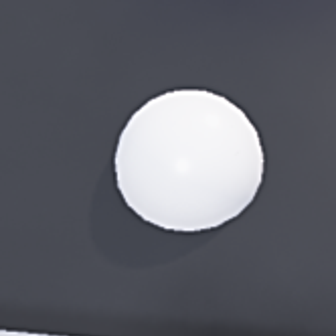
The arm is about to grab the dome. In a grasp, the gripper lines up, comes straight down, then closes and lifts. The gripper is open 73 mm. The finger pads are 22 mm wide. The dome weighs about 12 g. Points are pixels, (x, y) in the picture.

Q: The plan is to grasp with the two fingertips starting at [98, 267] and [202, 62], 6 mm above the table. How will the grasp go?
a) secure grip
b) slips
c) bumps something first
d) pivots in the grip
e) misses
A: a
